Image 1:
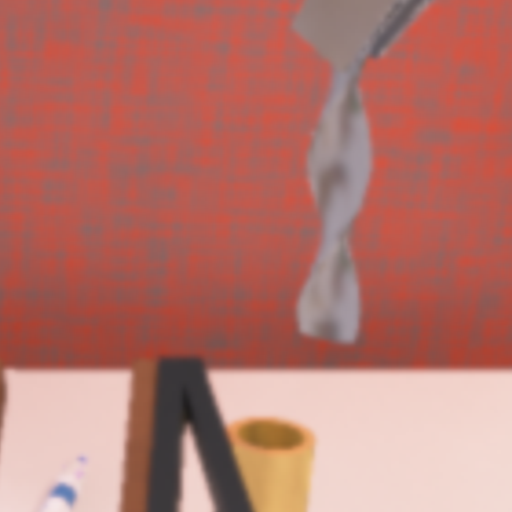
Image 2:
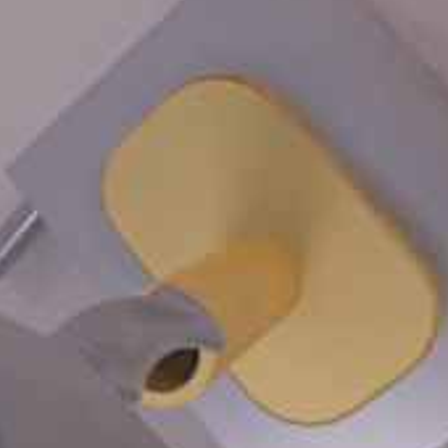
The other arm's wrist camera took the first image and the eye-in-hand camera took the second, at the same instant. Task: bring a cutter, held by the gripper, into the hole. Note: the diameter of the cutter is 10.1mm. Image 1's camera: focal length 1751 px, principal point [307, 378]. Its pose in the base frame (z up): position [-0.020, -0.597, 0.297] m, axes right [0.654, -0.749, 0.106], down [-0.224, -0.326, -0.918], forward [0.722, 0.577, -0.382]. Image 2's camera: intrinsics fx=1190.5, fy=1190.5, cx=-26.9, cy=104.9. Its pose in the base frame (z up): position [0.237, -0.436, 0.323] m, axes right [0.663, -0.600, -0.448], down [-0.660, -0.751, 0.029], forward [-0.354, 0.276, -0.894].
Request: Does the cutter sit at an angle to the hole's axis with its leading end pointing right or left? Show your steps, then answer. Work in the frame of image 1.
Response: Leading end at [327, 334]
30 mm back along its center line: [339, 156]
If it were straight, that would be at [348, 158]
The difference has a component of 8.7 px left
At about 6.35 px/mm, that's 8.7 / 6.35 = 1.4 mm
Its tail end leans asin(1.4 / 30) = 3° that way, so its leading end points right
Answer: right
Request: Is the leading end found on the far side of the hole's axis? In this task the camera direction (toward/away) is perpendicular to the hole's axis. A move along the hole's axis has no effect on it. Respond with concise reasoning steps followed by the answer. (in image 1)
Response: Image 1: leading end at [327, 334], hole at [270, 435]
Image 2: leading end at [189, 318], hole at [156, 349]
Let g be the gap along the axis, d the offset away from image 1's camera, and s the offset to the right in image 1
s ≈ 7.3 mm
In image 1 it looks 17.3 mm out along the axis: 0.91 g + 0.41 d - 0.01 s = 17.3
In image 2 it looks -4.9 mm out along the axis: 0.38 g - 0.67 d - 0.64 s = -4.9
Solving: g = 15.1 mm, d = 8.9 mm
Answer: yes
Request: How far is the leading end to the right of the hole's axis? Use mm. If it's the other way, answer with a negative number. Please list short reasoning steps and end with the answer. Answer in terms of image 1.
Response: Leading end at [327, 334], hole at [270, 435]
Gap along the axis ≈ 15.1 mm
Pushed straight in, it lands at [317, 418]
Its miss has a component of 44.0 px right
Scale that way ≈ 6.07 px/mm
Offset = 44.0 / 6.07 = 7.2 mm
Answer: 7.2
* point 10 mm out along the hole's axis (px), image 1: [277, 378]
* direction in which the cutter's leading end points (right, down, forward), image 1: [-0.06, 0.93, 0.36]
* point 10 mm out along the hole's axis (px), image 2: [130, 366]
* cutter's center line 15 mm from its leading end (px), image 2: [139, 342]
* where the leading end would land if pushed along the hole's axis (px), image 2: [224, 294]
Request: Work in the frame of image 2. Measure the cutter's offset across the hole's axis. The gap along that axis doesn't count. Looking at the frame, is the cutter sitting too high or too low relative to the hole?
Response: Too high
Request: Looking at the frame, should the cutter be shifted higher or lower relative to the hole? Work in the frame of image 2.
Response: Lower
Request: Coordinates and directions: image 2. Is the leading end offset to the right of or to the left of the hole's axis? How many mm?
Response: 8.6 mm right
